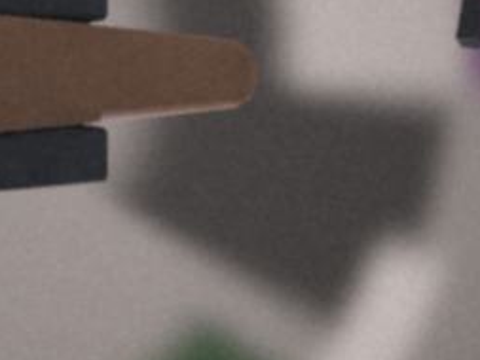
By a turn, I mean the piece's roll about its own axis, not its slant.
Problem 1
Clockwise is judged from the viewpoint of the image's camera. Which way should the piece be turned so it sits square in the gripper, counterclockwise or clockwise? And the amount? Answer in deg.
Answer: clockwise, 2.0°
